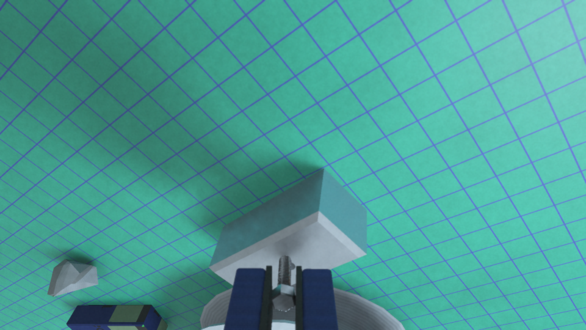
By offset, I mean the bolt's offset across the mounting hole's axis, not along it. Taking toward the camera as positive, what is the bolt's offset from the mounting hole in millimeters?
5.0 mm

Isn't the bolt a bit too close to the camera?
Yes

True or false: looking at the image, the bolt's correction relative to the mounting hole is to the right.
True

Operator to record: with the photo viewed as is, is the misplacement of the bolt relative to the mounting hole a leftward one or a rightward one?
Leftward

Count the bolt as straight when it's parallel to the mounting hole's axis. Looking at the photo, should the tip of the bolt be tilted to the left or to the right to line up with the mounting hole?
To the right.

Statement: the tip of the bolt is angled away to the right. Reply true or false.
false

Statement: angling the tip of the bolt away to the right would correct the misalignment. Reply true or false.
true

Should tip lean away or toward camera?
toward

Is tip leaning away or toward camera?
away

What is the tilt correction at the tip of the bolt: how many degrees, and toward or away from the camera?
17° toward the camera
